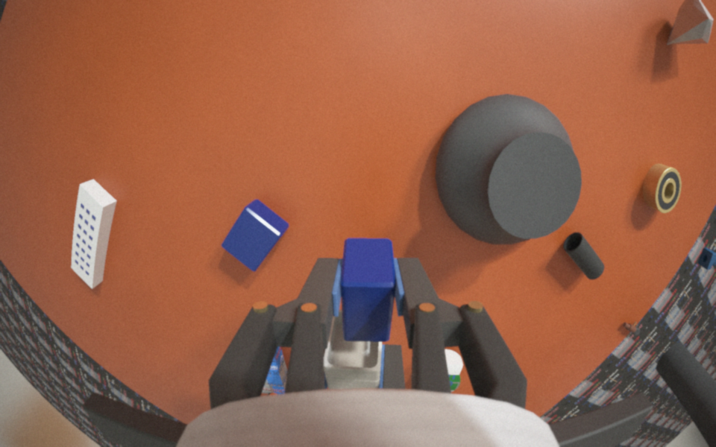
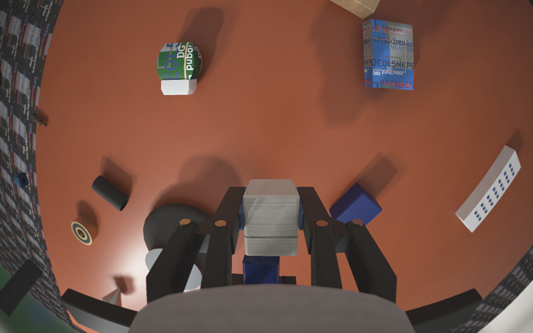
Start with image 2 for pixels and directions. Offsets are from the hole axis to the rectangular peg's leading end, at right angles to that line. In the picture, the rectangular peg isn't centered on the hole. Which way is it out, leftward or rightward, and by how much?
Leftward, 5.0 mm
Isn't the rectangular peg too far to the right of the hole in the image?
No
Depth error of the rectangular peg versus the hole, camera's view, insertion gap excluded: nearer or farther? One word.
farther
